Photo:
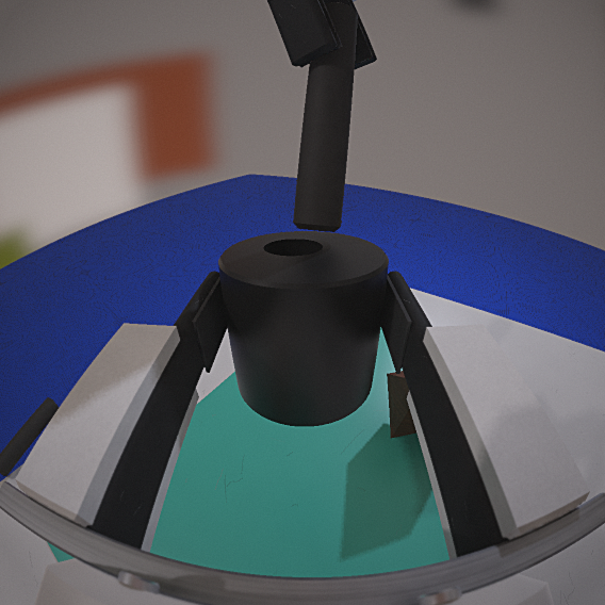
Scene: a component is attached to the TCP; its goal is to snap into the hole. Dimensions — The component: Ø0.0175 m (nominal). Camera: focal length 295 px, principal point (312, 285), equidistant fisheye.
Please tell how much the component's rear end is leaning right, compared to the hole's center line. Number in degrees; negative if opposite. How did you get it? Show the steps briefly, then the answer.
Leading end at (316, 230)
50 mm back along its center line: (328, 101)
If it were straight, that would be at (316, 92)
The difference has a component of 13.3 px right
At about 2.8 px/mm, that's 13.3 / 2.8 = 4.8 mm
Its rear end leans asin(4.8 / 50) = 6° that way, so its leading end points left
Final answer: 6

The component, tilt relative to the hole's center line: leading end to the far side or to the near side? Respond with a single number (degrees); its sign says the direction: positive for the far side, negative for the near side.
-12

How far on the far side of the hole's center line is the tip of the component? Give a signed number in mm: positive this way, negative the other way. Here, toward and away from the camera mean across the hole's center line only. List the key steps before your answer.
Leading end at (316, 230), hole at (293, 246)
Gap along the axis ≈ 5.0 mm
Pushed straight in, it lands at (316, 243)
Its miss has a component of 3.3 px to the far side
Scale that way ≈ 0.78 px/mm
Offset = 3.3 / 0.78 = 4.2 mm
Final answer: 4.2
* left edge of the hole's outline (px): (263, 247)
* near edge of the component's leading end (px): (317, 230)
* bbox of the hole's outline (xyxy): [263, 238, 322, 255]
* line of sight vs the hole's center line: 73°
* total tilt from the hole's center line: 13°
